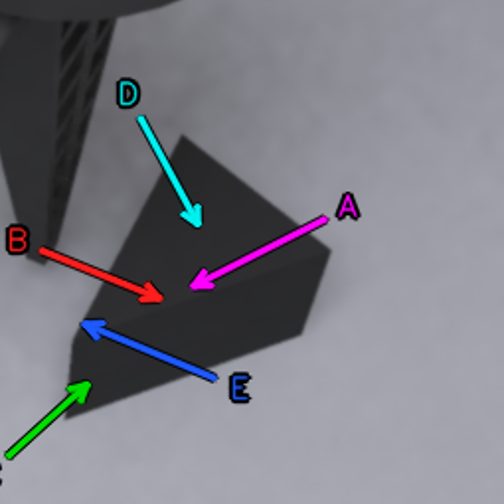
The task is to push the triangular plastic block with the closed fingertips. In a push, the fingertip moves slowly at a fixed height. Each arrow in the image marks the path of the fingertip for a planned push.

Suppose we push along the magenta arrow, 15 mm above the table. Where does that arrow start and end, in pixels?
From (324, 219) to (193, 285)

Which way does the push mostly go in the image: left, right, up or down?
left

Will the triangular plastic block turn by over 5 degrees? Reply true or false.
false
